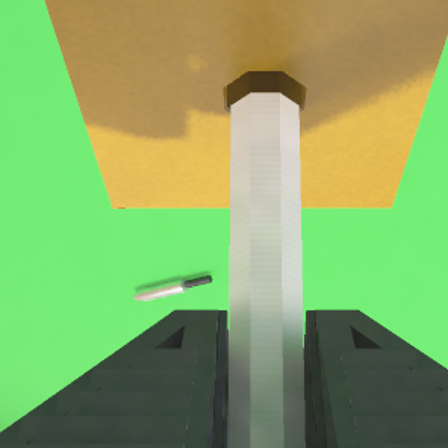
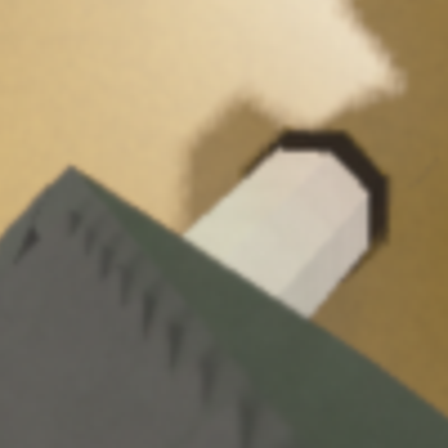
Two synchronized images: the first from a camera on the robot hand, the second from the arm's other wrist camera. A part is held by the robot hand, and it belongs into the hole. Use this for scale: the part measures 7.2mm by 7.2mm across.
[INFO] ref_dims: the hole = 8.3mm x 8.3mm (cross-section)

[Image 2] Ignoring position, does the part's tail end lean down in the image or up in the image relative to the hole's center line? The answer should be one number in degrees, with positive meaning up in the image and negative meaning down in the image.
0
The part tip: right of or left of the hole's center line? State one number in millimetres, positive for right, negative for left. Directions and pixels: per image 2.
0.0
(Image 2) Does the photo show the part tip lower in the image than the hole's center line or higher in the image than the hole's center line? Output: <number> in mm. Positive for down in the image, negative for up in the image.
0.0
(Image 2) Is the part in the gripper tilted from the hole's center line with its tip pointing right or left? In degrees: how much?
0°
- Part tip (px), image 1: [264, 111]
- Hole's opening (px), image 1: [264, 98]
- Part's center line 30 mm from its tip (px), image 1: [266, 377]
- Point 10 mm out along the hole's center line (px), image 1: [265, 180]
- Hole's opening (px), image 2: [313, 205]
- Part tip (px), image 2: [305, 214]
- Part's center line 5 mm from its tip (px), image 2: [279, 241]
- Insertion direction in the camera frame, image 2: [0.38, -0.39, 0.84]
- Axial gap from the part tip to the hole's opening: 1.6 mm
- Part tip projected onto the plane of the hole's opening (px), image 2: [313, 205]
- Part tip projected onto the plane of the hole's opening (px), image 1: [264, 98]
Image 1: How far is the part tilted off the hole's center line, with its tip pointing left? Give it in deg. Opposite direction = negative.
0
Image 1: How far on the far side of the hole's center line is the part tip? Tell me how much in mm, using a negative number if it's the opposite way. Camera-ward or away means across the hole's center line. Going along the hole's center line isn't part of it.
-0.1
